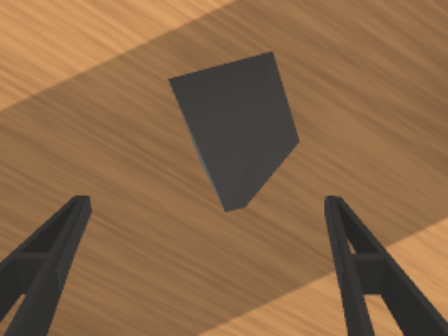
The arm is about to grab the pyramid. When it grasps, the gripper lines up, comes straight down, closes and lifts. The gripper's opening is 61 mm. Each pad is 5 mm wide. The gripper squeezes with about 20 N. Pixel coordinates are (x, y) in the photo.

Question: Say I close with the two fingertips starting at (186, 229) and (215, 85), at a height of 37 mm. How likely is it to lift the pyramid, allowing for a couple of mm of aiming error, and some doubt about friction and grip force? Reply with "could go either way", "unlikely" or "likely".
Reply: unlikely
